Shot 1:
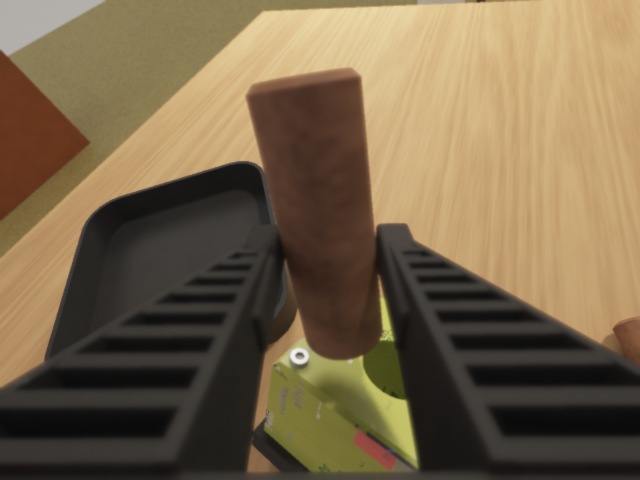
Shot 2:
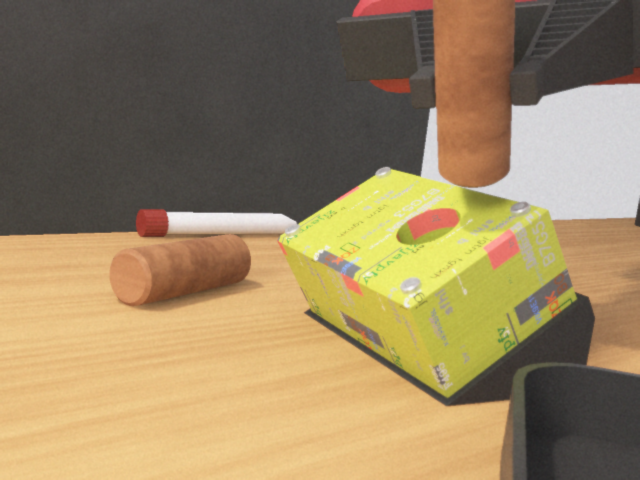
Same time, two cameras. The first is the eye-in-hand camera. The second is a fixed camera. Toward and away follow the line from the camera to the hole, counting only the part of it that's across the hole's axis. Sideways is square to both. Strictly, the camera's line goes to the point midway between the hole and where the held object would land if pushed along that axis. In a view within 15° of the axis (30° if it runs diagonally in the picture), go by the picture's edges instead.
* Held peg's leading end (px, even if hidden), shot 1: [344, 332]
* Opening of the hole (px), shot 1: [396, 367]
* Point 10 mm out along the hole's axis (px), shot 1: [405, 344]
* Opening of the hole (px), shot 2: [428, 226]
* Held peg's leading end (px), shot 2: [473, 171]
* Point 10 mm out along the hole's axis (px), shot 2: [417, 199]
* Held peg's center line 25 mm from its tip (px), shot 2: [473, 95]
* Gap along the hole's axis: 14.8 mm
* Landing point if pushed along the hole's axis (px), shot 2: [488, 213]
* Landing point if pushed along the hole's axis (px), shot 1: [334, 368]
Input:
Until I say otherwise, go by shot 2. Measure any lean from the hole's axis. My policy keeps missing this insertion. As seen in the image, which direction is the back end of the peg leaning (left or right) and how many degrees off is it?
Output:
Right, 16 degrees
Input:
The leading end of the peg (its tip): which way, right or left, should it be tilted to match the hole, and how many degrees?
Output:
Right, 16°
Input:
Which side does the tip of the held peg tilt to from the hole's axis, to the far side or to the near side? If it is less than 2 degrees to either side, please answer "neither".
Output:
Far side
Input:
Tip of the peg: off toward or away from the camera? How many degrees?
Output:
Away, 9°
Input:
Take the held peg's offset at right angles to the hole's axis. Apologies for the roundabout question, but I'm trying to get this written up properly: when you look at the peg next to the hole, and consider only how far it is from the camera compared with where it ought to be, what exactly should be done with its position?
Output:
Move it farther from the camera
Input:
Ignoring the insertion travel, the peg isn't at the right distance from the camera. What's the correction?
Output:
Move it farther from the camera.
